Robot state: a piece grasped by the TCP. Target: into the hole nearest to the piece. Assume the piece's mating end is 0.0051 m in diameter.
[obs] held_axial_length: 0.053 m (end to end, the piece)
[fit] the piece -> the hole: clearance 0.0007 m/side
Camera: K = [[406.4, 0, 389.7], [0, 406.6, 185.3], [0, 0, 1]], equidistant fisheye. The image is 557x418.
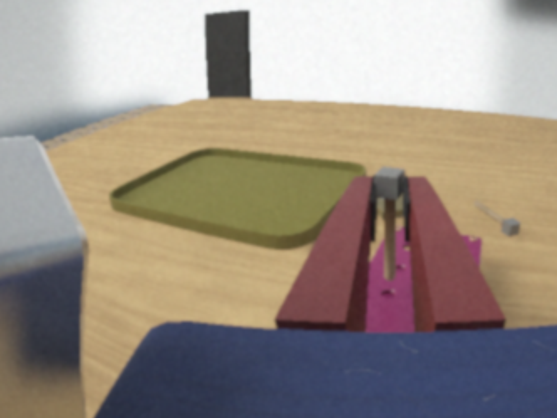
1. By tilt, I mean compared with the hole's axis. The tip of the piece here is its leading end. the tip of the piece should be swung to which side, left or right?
left
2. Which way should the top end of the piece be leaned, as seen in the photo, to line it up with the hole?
Right
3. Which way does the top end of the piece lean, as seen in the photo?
Left
